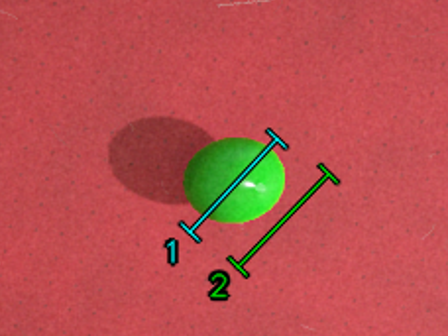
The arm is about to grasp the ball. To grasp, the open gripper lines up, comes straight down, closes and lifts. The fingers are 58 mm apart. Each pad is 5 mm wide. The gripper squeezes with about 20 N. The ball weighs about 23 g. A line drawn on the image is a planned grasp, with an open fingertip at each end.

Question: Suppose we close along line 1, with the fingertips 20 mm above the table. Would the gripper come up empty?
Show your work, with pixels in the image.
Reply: Open fingertips: (190, 232) and (277, 139)
Way in: clear.
The fingers overlap it by 22 mm from their tips.
Width at the pads: 41 mm
Once gripped, the pads press on it head-on.
Weight: about 23 g
Center of mass: (231, 180), 3 mm horizontally from the middle of where it's gripped
The pads can hold that.
Answer: No.
